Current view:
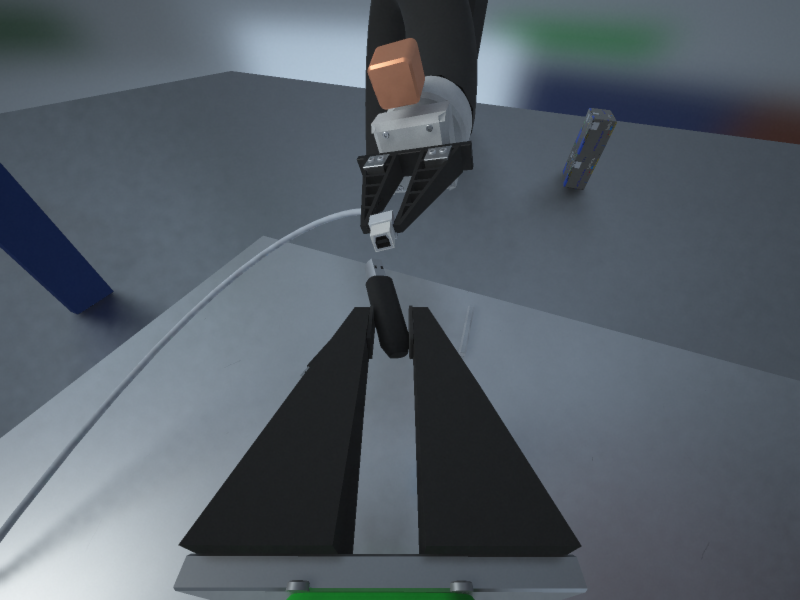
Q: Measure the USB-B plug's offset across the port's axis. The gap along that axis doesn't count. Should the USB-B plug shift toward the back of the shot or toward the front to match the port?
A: Toward the back

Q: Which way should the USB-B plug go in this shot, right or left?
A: It should go right.

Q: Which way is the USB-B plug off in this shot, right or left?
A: It's off to the left.

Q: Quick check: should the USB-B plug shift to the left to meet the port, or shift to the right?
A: It should shift to the right.

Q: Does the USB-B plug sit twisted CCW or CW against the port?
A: It sits twisted 38° CW.

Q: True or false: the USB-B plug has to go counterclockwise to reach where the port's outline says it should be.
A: True.

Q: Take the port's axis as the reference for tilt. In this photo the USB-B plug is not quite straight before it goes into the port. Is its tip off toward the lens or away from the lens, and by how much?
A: Toward the lens, 16°

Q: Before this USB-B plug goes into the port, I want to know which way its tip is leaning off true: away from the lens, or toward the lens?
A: Toward the lens

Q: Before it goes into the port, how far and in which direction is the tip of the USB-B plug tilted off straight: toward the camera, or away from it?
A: 16° toward the camera

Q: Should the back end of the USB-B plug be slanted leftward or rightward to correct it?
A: It should be slanted leftward.

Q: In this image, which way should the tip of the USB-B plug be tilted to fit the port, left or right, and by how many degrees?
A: Right, 17 degrees
